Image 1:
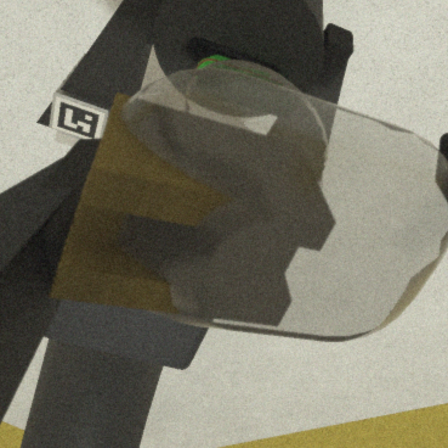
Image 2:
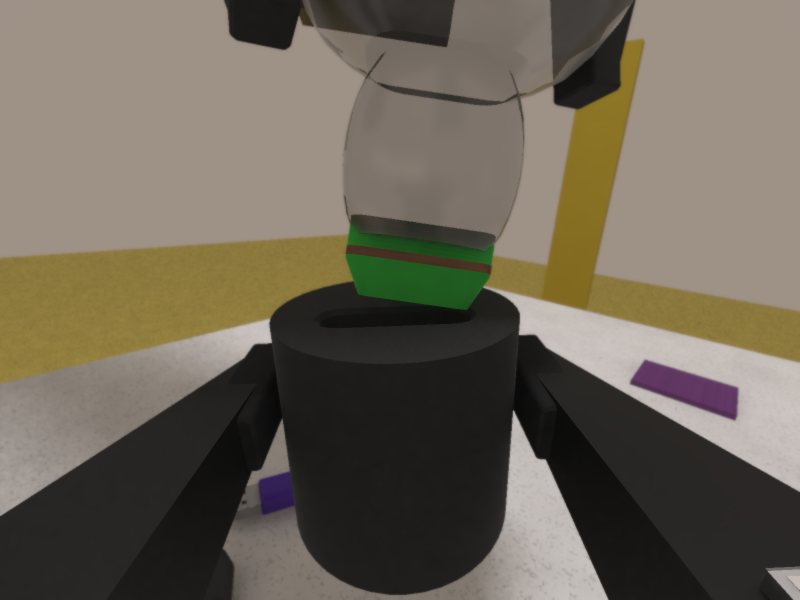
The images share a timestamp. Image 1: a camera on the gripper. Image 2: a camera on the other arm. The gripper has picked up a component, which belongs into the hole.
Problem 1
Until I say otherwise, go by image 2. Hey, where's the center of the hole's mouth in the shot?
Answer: [395, 315]
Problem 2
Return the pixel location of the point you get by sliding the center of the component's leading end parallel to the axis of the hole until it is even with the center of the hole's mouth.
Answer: [412, 314]
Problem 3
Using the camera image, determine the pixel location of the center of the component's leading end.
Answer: [412, 302]
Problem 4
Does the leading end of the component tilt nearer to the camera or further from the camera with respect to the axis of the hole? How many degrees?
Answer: nearer, 16°
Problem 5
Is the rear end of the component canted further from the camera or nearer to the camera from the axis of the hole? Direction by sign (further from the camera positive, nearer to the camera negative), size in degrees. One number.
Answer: 16
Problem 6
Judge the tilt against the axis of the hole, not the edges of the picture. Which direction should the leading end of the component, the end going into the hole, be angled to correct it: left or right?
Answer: right
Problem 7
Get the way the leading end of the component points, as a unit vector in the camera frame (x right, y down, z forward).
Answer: [-0.14, 0.99, 0.02]
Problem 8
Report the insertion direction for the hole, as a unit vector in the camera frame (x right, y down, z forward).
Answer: [0.02, 0.96, 0.30]
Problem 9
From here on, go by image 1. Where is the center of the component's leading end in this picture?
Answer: [242, 72]
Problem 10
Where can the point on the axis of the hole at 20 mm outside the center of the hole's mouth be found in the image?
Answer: [218, 112]
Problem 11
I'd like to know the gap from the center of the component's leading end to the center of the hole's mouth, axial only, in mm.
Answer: 2.3 mm
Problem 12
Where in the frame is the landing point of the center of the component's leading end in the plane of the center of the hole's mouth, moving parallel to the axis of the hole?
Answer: [243, 68]
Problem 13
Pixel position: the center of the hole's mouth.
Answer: [232, 64]
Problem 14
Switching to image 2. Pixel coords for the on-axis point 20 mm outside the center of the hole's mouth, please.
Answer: [391, 194]
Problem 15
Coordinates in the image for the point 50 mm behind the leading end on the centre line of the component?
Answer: [454, 8]
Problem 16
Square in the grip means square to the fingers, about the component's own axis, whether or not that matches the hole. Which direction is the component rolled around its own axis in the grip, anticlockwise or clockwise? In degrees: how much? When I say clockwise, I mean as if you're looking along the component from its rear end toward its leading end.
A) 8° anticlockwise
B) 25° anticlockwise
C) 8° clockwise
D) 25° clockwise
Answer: D
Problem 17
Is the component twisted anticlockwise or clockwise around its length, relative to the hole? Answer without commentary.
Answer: clockwise
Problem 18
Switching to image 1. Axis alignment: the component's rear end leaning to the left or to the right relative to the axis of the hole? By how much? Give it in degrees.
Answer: right, 12°
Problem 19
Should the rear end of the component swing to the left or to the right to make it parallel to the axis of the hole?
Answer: left
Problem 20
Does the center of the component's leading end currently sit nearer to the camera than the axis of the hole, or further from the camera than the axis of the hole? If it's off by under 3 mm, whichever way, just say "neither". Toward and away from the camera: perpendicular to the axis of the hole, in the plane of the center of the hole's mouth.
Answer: neither
